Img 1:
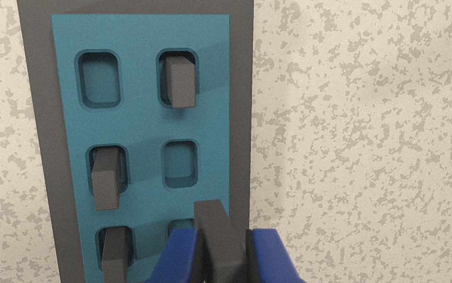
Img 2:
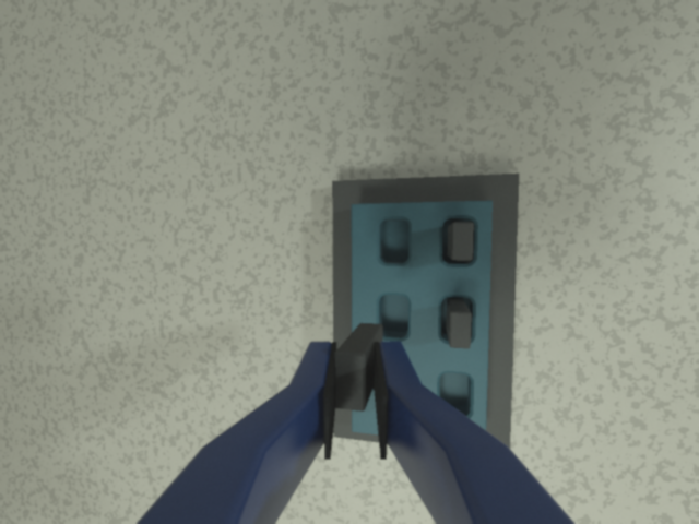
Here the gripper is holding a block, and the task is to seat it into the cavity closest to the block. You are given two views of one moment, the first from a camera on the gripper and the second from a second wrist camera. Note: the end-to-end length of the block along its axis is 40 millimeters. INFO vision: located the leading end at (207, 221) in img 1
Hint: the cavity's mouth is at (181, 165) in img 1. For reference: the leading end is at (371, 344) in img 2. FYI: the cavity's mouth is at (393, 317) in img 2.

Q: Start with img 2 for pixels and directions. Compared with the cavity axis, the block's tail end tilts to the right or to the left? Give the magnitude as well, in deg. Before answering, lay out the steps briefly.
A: Leading end at (371, 344)
30 mm back along its center line: (356, 370)
If it were straight, that would be at (355, 370)
The difference has a component of 0.1 px to the right
At about 2.86 px/mm, that's 0.1 / 2.86 = 0.0 mm
Its tail end leans asin(0.0 / 30) = 0° that way
=> 0 degrees

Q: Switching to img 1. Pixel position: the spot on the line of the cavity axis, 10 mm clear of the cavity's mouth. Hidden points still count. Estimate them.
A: (183, 173)

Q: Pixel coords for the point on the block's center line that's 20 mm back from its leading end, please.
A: (217, 251)

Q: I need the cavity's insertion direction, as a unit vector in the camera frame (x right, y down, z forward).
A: [-0.22, -0.30, 0.93]

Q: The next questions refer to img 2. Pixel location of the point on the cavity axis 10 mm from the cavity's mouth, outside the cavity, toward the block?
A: (391, 320)

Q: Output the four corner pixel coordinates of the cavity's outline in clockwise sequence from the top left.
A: (378, 294), (408, 295), (407, 339), (378, 337)

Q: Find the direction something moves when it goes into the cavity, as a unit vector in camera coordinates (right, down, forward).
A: [0.22, -0.07, 0.97]

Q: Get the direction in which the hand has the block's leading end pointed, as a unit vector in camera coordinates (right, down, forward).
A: [0.21, -0.07, 0.97]

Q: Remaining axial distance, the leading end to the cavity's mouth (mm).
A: 58.5 mm

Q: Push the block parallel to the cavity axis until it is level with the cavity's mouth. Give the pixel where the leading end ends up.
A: (387, 315)

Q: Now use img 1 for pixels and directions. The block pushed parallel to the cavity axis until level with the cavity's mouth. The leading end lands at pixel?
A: (187, 166)

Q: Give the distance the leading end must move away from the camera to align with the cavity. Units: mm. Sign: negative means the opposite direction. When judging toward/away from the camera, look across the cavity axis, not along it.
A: -1.5

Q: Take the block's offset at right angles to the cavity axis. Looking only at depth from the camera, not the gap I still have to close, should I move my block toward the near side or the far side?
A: Toward the near side.
